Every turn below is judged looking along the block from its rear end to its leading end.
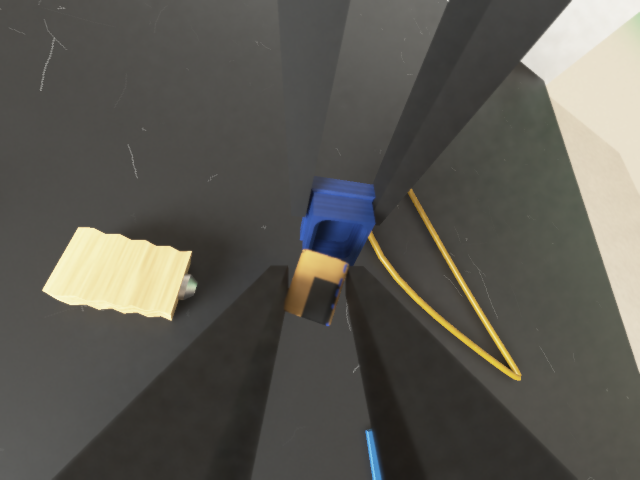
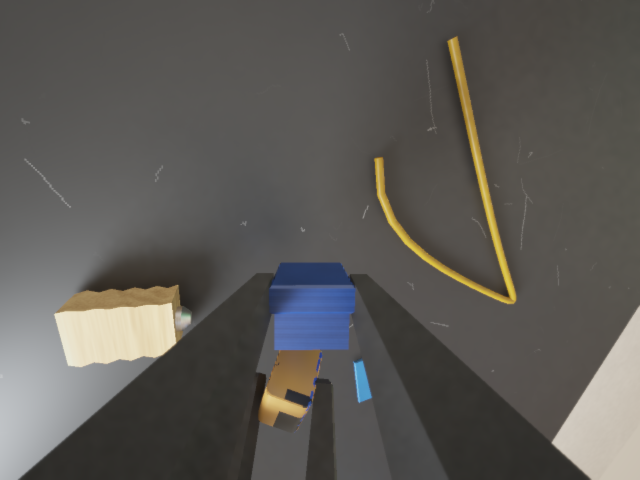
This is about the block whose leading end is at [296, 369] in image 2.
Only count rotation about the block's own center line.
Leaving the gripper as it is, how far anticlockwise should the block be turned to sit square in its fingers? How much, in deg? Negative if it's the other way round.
-4
